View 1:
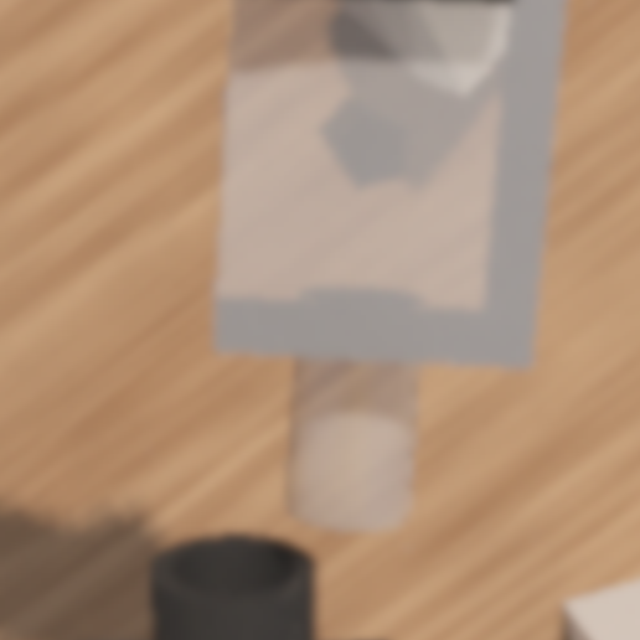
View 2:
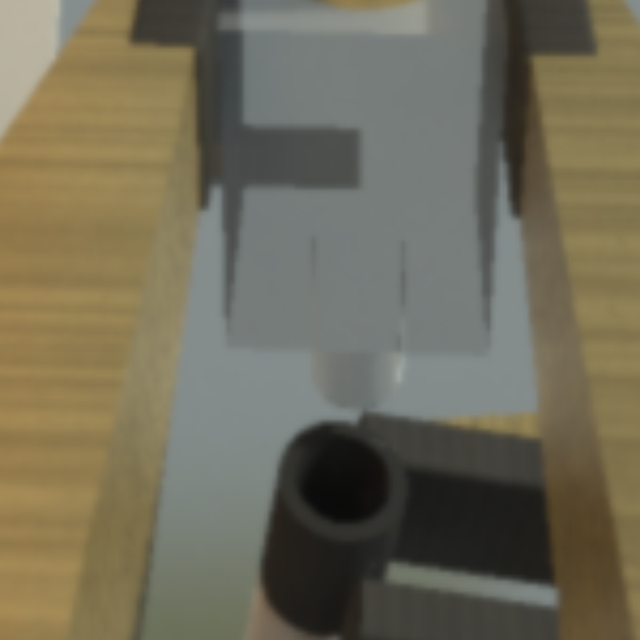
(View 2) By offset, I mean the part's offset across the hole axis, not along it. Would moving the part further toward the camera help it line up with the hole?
Yes
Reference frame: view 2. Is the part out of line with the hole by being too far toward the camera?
No
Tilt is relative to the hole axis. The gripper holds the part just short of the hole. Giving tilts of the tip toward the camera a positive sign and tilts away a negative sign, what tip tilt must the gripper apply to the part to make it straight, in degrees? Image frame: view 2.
-3°
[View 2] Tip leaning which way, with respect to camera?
Toward the camera.
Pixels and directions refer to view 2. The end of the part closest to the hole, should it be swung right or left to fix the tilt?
It should be swung left.
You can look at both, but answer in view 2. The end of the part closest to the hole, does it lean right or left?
It leans right.
